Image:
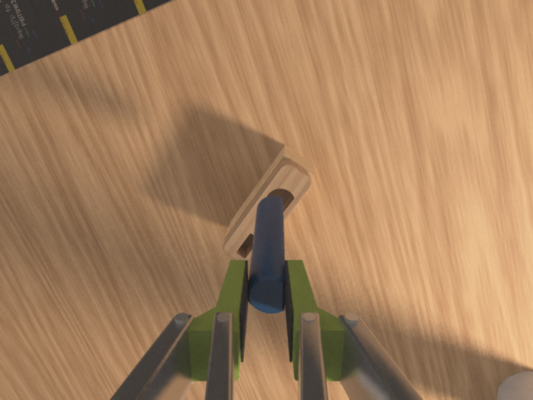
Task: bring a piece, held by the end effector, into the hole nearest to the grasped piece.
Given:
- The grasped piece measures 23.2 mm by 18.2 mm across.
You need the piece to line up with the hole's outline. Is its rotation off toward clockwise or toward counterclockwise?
It's off toward counterclockwise.
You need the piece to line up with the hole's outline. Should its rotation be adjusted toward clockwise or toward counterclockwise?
It should be adjusted toward clockwise.
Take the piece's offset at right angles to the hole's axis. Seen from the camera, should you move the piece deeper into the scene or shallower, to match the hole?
Deeper
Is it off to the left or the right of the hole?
left
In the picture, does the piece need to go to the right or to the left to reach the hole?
It needs to go to the right.
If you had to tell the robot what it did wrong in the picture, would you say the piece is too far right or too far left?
I'd say it's too far left.
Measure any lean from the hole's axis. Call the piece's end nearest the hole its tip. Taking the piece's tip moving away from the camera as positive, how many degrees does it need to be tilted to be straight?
7°
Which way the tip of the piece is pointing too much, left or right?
It points too much to the left.
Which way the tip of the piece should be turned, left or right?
It should be turned to the right.
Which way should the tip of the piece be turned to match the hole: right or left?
Right
